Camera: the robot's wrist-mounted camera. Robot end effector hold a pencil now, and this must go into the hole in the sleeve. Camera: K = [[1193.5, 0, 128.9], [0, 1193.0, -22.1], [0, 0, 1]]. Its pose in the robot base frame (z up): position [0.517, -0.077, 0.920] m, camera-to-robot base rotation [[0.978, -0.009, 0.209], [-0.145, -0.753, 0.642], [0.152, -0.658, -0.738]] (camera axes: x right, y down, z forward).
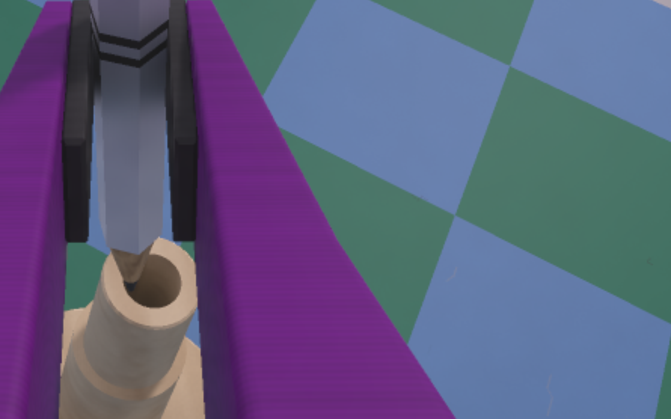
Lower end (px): (130, 289)
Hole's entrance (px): (152, 280)
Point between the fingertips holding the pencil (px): (129, 44)
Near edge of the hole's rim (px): (143, 306)
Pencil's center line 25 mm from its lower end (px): (130, 201)
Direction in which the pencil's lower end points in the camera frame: [0.00, 0.68, 0.73]
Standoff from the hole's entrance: 11 mm
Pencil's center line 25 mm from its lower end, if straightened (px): (158, 205)
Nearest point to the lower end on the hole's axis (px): (163, 248)
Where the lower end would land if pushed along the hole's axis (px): (120, 320)

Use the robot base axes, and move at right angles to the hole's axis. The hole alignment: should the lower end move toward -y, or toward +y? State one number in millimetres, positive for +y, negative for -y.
+7

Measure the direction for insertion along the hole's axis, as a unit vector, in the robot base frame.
[0.00, 0.00, -1.00]

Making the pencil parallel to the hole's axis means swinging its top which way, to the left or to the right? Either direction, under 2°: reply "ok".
Right

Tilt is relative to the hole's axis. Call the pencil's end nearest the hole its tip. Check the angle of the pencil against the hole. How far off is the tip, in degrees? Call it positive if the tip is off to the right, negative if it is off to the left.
+9°

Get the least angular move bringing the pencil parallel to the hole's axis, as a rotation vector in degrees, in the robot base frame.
[2, 9, 0]

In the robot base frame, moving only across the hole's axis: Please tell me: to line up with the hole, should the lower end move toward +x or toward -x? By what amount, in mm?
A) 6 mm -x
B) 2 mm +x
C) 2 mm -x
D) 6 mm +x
D

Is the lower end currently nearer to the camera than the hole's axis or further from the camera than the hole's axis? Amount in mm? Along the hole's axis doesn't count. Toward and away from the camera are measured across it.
9 mm nearer

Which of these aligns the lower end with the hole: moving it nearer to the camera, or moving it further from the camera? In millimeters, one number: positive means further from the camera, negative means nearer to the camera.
+9
